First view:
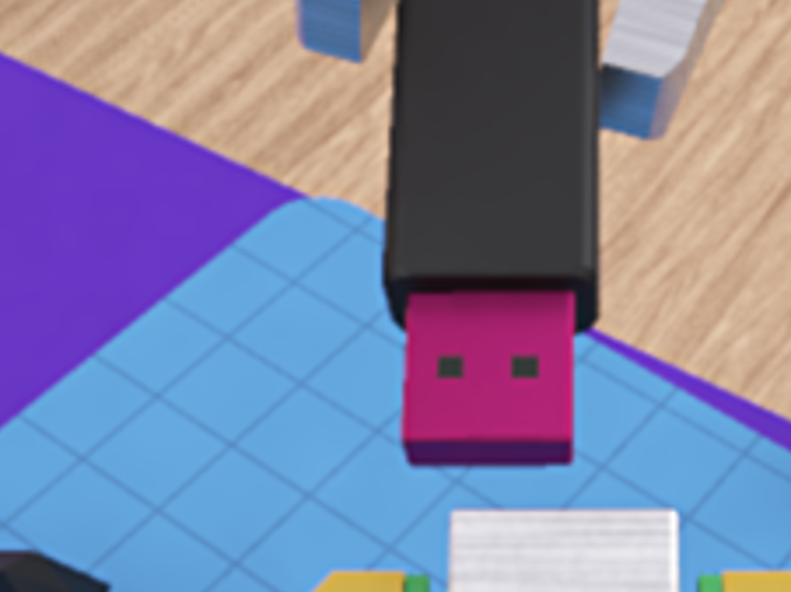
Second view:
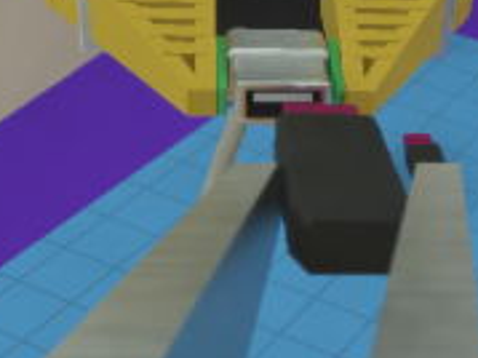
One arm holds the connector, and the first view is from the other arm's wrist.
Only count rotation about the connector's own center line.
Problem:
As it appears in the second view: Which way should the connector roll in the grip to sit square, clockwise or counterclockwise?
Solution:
Counterclockwise
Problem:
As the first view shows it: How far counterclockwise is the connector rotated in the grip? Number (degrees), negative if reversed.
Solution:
7
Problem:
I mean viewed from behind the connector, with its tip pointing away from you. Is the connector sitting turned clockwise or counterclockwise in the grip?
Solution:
Clockwise
